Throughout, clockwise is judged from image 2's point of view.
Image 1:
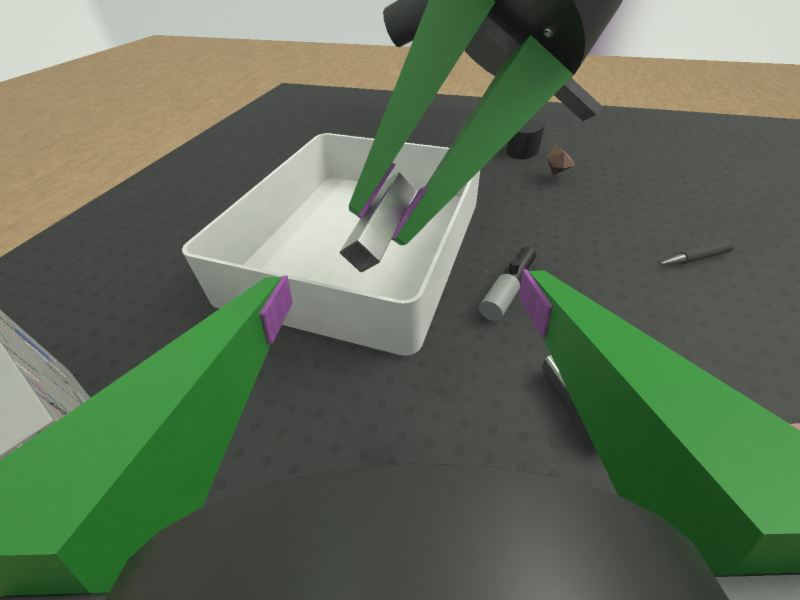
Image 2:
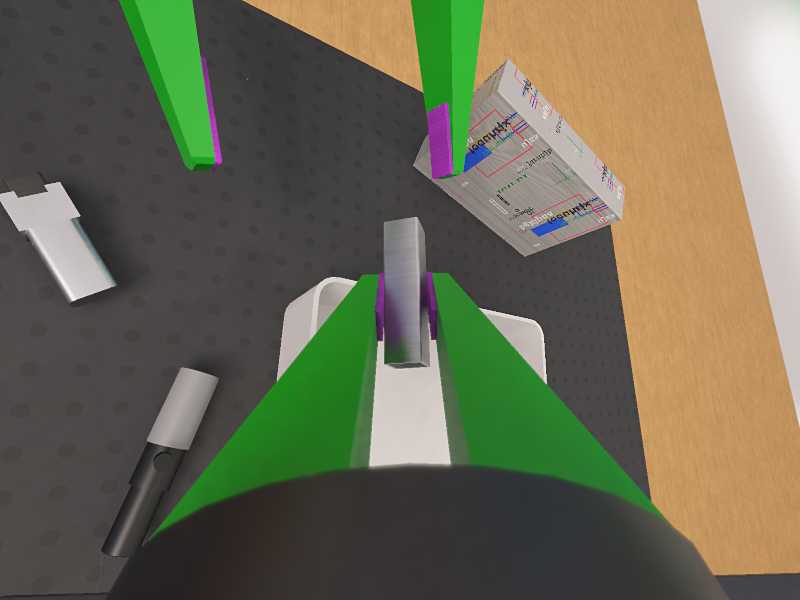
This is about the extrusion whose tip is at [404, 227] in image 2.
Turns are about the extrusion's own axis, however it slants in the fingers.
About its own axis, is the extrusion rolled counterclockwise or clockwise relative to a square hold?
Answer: counterclockwise
